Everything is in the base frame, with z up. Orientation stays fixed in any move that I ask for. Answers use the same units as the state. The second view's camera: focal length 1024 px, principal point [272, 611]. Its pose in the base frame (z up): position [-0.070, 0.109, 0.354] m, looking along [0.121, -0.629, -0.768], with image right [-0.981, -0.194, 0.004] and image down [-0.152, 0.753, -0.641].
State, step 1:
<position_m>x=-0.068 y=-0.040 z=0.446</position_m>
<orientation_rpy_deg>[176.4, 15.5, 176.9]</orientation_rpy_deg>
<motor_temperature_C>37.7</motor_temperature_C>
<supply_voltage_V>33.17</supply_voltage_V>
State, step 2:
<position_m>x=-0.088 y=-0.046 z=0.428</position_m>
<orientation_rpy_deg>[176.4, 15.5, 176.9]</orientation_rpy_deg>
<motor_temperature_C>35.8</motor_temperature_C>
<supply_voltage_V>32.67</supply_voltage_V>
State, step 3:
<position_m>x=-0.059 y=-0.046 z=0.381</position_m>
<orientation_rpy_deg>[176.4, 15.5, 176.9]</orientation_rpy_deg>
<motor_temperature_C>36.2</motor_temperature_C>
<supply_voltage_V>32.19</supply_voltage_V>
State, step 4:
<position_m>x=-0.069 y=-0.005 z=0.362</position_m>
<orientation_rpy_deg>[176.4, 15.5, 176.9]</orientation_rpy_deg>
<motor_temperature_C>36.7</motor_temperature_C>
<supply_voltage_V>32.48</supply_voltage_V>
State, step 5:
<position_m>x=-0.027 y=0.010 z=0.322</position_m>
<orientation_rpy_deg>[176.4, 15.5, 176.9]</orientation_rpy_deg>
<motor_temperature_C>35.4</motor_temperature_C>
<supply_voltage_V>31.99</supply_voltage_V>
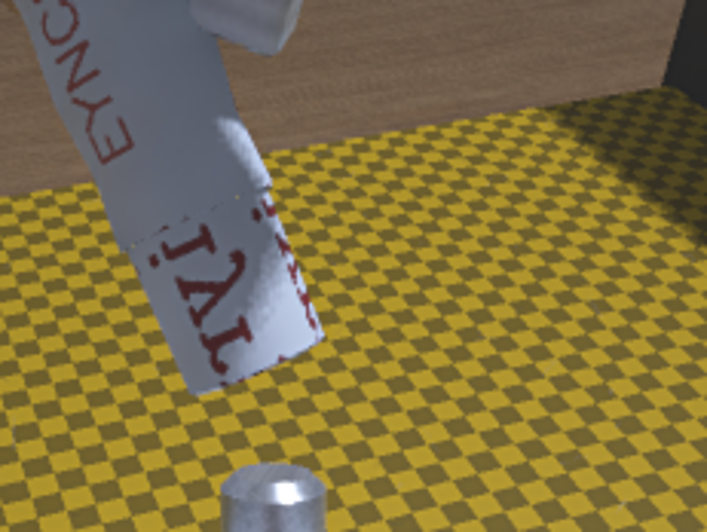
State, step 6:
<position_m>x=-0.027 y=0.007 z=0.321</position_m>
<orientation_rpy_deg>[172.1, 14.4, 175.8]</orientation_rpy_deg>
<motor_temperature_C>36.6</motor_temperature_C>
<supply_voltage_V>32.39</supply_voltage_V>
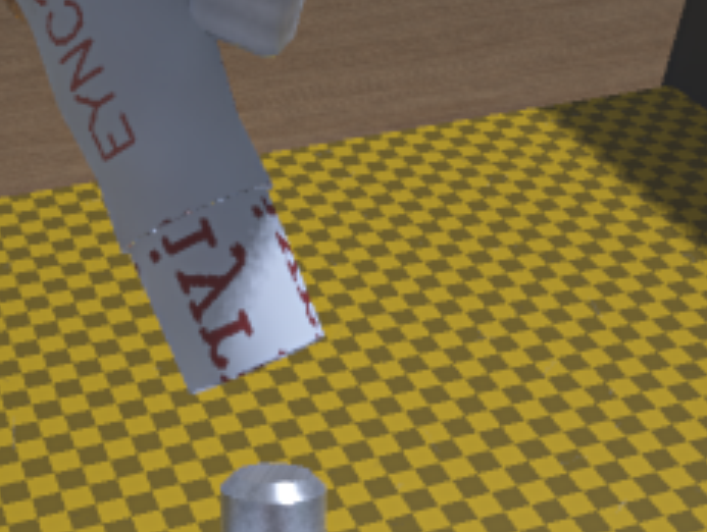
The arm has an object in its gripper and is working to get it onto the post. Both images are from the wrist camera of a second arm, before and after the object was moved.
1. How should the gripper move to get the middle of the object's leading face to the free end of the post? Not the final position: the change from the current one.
x=-0.003 y=0.009 z=-0.006
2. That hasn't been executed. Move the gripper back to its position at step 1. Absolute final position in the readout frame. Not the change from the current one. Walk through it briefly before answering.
Now at x=-0.027 y=0.007 z=0.321
Move by x=-0.041 y=-0.047 z=0.125
x: -0.027 - 0.041 = -0.068
y: 0.007 - 0.047 = -0.040
z: 0.321 + 0.125 = 0.446
So: x=-0.068 y=-0.040 z=0.446
